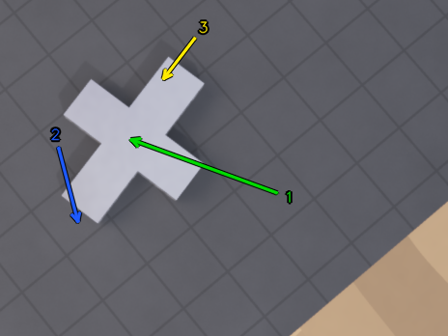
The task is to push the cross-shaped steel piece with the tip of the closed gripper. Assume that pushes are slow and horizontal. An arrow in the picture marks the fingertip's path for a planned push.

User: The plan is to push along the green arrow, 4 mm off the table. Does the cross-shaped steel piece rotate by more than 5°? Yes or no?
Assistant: No

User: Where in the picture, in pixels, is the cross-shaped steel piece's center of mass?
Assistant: [133, 140]

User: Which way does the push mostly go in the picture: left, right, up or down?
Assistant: left

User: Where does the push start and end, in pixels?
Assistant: From [276, 192] to [131, 139]
